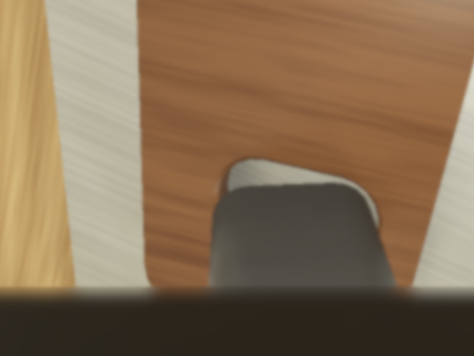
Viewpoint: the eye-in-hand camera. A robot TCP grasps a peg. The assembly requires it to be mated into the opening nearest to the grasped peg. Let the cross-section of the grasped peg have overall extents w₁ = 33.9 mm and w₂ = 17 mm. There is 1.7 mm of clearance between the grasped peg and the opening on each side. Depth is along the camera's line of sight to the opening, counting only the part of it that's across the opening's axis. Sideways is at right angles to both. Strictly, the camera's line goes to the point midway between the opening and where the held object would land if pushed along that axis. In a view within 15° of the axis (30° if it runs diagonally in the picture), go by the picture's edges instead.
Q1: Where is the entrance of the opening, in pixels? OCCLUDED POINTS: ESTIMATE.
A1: (295,214)
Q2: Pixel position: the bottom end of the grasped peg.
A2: (291,222)
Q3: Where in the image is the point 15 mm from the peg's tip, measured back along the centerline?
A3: (297,258)
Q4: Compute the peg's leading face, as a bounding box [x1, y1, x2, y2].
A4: [211, 182, 370, 258]
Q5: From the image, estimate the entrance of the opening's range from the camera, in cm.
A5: 15.1 cm
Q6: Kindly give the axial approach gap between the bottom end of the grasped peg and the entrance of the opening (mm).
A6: 8
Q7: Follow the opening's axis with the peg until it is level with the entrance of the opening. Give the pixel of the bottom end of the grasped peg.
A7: (301,206)
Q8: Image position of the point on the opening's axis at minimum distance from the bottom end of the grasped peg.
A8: (286,230)
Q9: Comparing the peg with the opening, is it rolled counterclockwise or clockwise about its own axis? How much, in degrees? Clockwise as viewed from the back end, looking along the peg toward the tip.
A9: 7.9° counterclockwise
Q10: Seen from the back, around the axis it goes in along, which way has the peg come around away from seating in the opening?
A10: Counterclockwise
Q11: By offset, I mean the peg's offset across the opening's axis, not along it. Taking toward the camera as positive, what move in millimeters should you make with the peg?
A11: -2 mm
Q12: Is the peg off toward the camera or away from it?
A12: toward
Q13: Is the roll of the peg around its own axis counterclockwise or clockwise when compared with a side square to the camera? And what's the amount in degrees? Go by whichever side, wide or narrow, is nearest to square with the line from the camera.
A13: 6.5° clockwise
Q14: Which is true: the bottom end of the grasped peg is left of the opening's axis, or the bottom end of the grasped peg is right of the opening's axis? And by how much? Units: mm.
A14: 0 mm
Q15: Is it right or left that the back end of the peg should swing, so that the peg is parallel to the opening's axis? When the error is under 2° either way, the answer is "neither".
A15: Left
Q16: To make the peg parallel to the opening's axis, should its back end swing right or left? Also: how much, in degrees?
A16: 17.3° left
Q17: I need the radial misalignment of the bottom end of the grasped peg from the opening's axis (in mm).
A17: 2
